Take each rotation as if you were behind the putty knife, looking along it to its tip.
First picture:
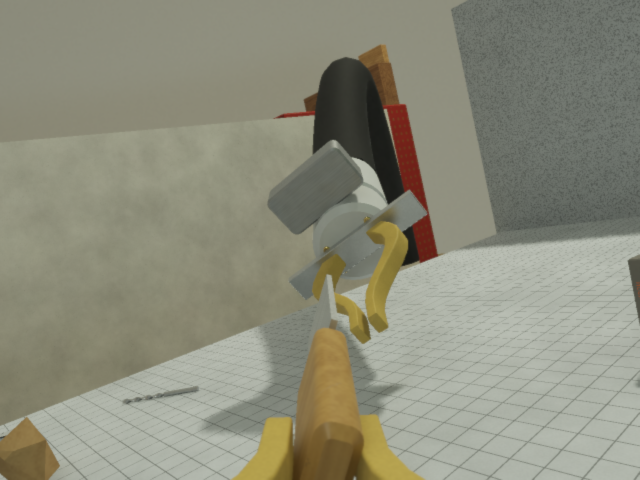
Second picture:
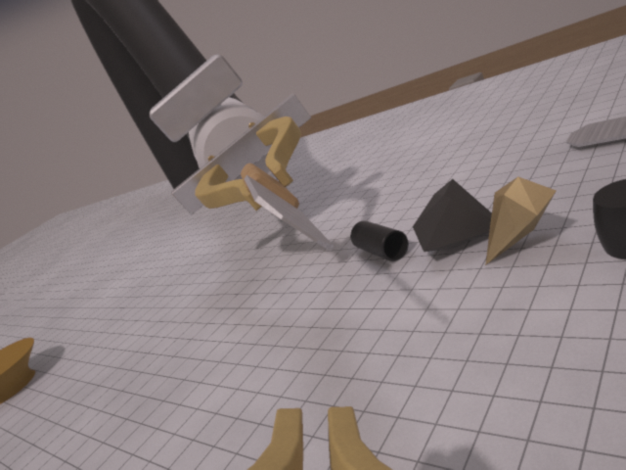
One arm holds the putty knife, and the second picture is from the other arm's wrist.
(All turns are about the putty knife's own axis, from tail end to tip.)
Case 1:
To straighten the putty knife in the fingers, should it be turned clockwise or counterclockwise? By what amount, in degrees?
Counterclockwise, 16.7°
